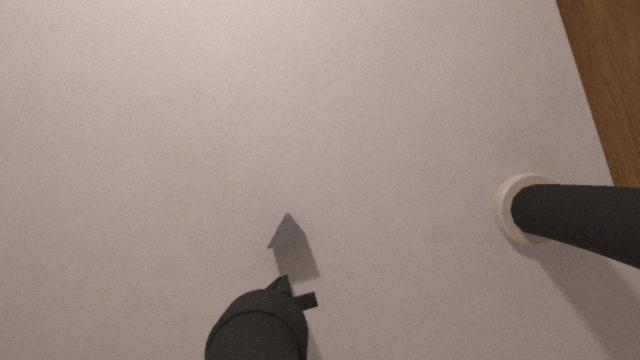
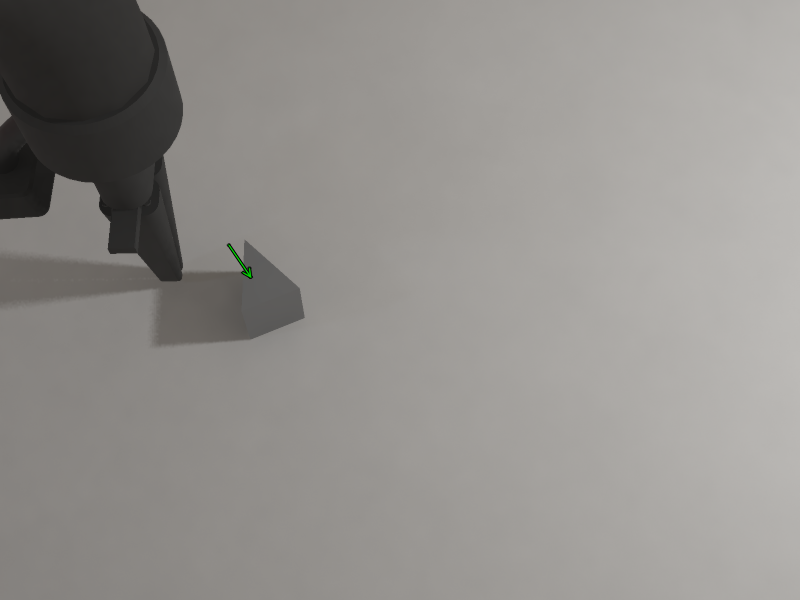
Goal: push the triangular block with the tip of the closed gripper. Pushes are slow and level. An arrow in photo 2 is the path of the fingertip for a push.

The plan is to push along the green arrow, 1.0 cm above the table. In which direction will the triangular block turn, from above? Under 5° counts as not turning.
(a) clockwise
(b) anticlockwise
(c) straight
a
